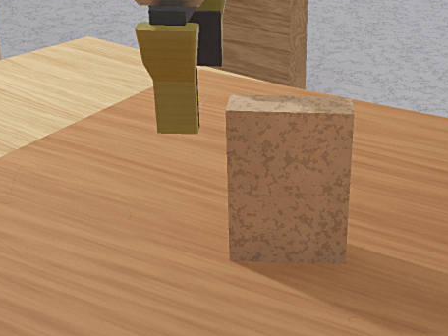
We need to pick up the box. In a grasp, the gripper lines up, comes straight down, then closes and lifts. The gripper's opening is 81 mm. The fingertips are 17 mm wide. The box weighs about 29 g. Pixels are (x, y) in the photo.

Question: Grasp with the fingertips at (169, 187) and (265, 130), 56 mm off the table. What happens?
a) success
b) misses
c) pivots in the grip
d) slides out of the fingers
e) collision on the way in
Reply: d
